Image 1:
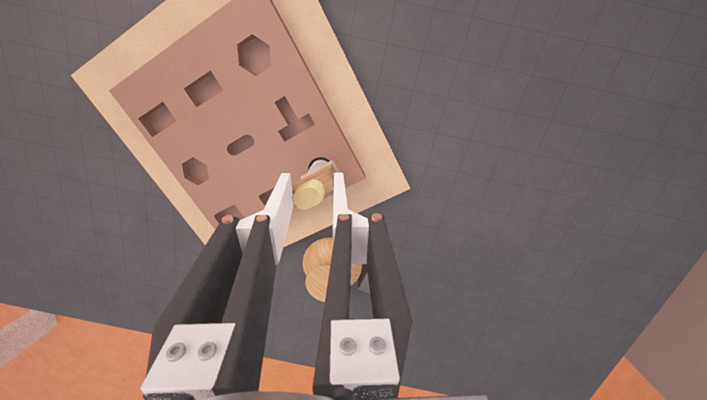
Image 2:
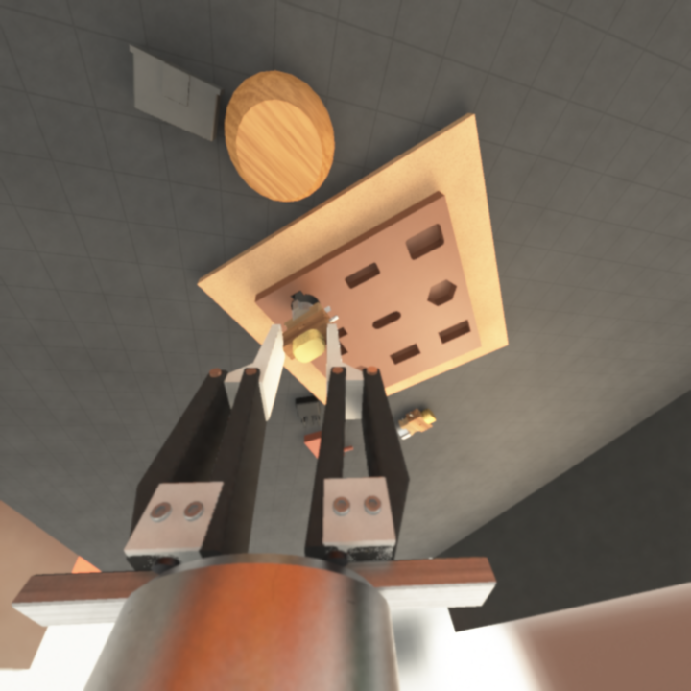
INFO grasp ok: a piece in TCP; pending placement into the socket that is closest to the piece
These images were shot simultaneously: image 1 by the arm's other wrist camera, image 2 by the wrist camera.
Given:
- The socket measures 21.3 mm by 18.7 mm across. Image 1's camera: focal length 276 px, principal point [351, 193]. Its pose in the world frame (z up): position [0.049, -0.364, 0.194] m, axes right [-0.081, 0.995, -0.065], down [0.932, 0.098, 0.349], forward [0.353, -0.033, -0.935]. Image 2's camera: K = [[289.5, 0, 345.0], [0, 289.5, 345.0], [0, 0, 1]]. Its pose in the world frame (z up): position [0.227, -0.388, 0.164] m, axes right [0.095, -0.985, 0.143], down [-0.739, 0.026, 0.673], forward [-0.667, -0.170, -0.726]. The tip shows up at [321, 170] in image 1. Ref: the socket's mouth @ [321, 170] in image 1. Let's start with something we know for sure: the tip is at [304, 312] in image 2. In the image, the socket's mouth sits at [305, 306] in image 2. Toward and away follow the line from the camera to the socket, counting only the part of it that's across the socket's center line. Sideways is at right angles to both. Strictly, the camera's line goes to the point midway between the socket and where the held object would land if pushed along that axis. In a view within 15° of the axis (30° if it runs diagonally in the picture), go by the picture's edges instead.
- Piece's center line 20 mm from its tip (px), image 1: [316, 181]

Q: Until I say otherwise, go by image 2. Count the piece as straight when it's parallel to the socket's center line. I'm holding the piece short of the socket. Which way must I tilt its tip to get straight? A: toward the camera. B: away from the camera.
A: A

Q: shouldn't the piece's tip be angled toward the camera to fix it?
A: yes
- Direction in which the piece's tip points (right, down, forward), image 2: [-0.18, -0.58, 0.79]
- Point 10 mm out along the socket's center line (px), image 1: [318, 173]
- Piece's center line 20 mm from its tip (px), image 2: [306, 327]
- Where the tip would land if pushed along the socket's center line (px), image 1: [323, 168]
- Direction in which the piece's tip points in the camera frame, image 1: [0.10, -0.45, 0.89]

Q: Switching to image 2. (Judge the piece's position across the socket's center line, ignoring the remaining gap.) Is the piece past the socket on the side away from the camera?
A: Yes

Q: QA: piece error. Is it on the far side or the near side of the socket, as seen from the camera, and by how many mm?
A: Far side, 1.4 mm

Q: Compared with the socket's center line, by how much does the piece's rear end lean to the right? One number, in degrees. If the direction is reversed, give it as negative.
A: 2

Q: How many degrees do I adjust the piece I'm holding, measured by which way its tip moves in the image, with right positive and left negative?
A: 2°
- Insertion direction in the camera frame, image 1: [0.07, -0.35, 0.94]
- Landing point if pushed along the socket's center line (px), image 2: [303, 308]

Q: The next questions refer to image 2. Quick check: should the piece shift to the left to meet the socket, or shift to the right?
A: It should shift to the right.

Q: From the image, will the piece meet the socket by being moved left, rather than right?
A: No
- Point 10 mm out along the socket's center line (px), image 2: [306, 314]
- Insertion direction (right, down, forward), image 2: [-0.14, -0.67, 0.73]
